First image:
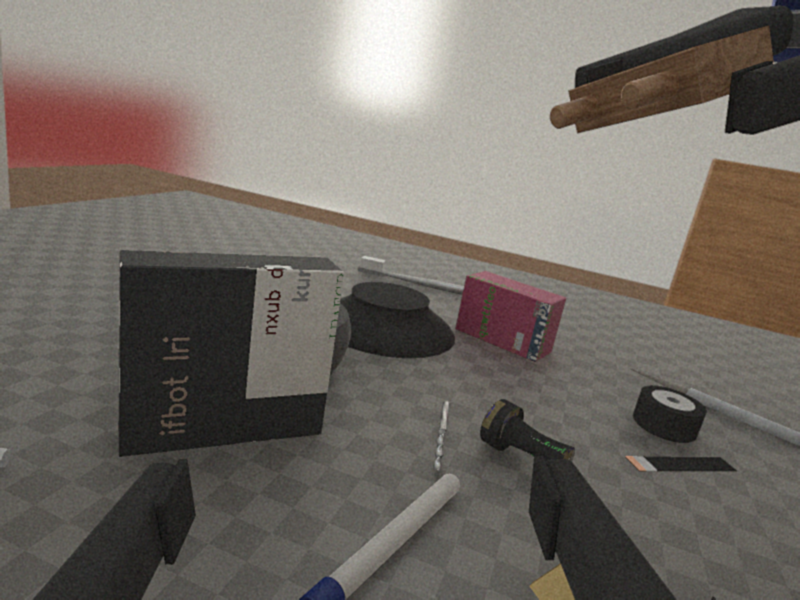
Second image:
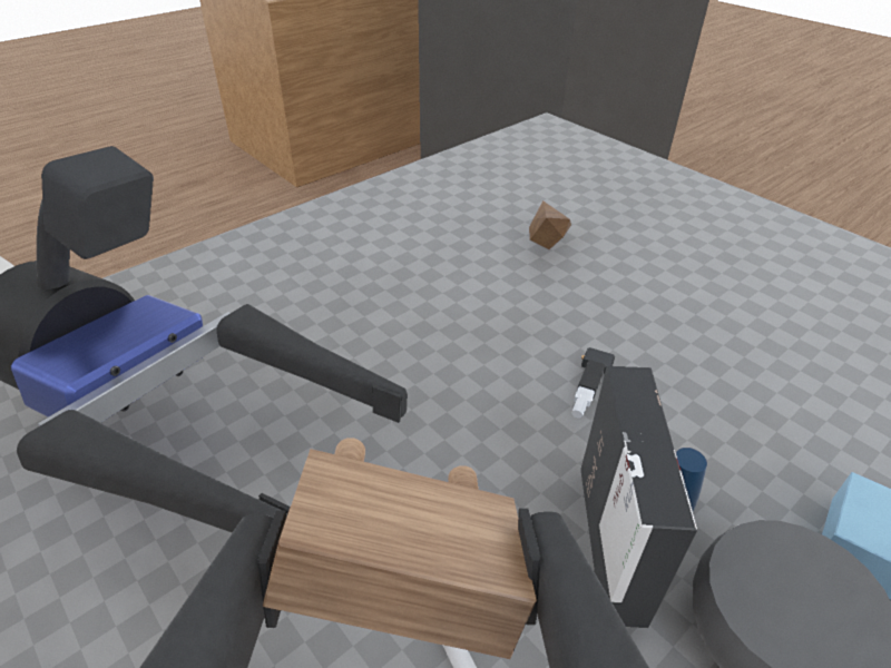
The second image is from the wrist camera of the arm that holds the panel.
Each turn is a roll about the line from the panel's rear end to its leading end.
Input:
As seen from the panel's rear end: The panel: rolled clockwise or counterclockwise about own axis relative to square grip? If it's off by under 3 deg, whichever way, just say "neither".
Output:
Clockwise
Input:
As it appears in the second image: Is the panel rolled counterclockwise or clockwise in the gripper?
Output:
Clockwise
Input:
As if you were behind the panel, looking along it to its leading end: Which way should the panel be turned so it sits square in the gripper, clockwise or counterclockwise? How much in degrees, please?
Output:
16 deg counterclockwise
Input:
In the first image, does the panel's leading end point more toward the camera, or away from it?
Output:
Toward
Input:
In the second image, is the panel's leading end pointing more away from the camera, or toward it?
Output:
Away
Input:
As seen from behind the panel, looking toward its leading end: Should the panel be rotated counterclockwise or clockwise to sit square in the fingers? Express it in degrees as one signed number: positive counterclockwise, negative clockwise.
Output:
16
